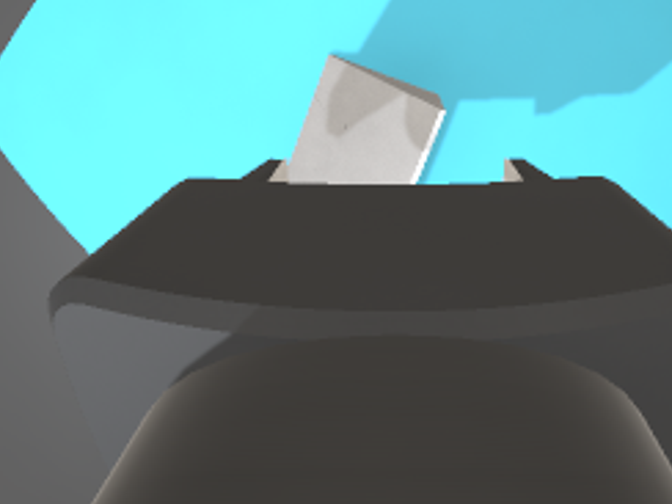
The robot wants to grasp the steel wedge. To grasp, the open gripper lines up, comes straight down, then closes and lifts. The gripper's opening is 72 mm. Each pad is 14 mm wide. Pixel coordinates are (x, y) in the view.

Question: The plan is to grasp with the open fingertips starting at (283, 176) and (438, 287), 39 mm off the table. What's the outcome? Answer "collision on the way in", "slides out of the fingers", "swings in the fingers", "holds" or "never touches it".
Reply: never touches it
